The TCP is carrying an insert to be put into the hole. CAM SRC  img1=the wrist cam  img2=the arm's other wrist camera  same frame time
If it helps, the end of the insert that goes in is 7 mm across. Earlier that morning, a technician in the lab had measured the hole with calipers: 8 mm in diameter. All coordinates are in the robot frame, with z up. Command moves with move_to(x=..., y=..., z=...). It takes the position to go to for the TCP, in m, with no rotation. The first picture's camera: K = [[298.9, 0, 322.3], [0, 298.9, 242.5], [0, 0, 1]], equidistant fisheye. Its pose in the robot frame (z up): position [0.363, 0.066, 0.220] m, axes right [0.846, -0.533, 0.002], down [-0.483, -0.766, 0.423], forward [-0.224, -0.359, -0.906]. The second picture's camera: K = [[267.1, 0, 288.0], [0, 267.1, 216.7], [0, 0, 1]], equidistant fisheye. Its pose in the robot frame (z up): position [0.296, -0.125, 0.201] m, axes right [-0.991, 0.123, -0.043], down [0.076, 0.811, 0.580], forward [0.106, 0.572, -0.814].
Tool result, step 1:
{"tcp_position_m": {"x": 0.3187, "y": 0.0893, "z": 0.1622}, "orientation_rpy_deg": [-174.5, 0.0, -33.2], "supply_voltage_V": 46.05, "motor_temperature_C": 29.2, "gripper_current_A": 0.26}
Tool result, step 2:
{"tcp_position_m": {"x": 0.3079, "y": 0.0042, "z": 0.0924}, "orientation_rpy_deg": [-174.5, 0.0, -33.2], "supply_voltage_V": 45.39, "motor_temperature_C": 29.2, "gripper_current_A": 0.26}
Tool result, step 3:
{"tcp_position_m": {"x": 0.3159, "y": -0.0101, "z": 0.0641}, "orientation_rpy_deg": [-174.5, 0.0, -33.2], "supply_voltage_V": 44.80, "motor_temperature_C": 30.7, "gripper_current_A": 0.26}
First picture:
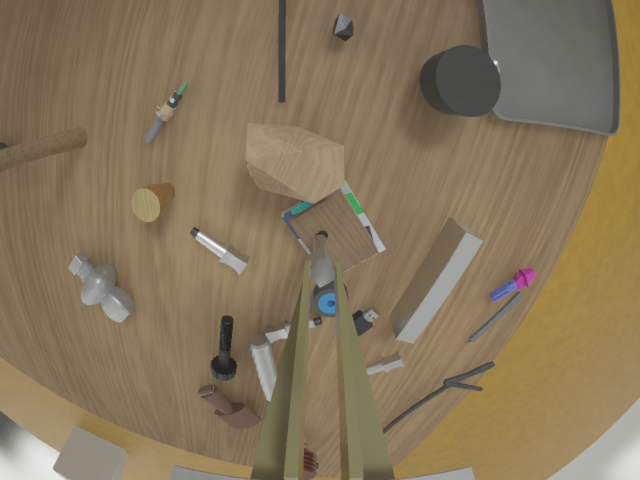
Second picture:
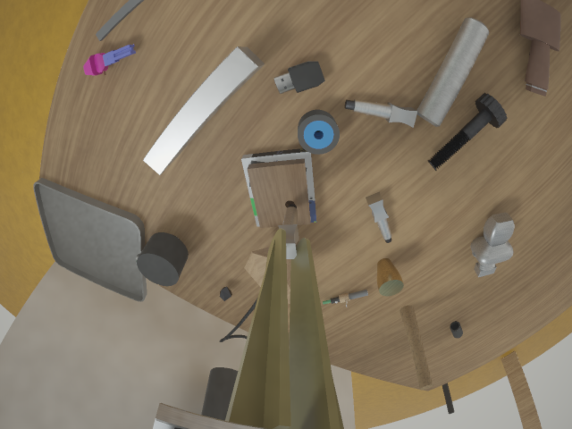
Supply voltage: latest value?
44.80 V
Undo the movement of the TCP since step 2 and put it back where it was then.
move_to(x=0.3079, y=0.0042, z=0.0924)
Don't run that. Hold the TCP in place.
move_to(x=0.3159, y=-0.0101, z=0.0641)
